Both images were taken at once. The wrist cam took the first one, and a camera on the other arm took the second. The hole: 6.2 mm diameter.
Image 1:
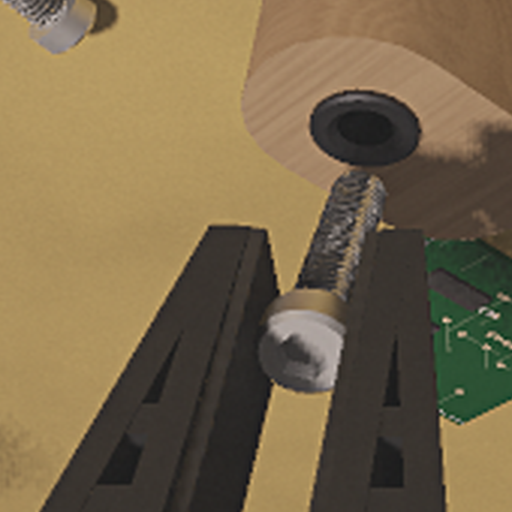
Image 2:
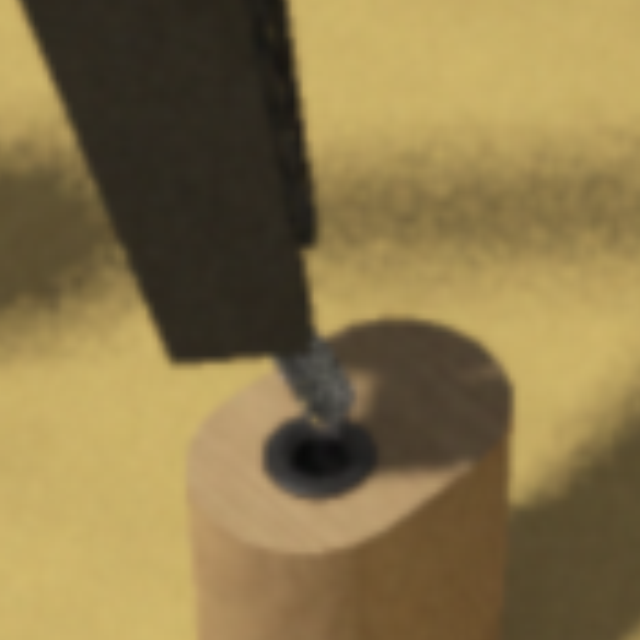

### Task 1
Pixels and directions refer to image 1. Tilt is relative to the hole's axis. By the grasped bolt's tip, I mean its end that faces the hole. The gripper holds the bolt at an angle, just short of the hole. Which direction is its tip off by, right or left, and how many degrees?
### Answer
Right, 5.7 degrees

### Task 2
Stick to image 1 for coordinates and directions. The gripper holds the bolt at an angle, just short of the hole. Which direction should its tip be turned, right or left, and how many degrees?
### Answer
Left, 5.7 degrees

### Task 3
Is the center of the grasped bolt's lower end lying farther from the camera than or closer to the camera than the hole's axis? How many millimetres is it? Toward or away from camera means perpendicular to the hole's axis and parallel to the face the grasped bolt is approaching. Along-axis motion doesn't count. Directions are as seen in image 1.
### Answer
1.3 mm farther

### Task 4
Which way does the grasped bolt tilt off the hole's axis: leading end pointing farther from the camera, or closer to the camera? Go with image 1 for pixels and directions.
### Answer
farther

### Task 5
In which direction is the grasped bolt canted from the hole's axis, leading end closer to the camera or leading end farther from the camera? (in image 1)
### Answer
farther
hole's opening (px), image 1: (364, 134)
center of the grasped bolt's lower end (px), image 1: (359, 192)
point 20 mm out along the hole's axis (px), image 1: (345, 280)
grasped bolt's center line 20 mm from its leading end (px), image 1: (325, 294)
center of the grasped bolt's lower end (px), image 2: (331, 404)
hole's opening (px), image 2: (319, 450)
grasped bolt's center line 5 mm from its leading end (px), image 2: (312, 374)
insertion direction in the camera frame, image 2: [0.08, 0.81, 0.58]
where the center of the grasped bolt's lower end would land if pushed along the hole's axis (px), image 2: (331, 450)
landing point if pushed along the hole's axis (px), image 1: (365, 142)

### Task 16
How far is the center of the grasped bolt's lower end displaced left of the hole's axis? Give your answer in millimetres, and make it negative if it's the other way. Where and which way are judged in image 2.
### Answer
-1.3

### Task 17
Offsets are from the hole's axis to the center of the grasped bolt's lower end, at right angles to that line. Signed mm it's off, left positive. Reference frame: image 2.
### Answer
-1.3 mm
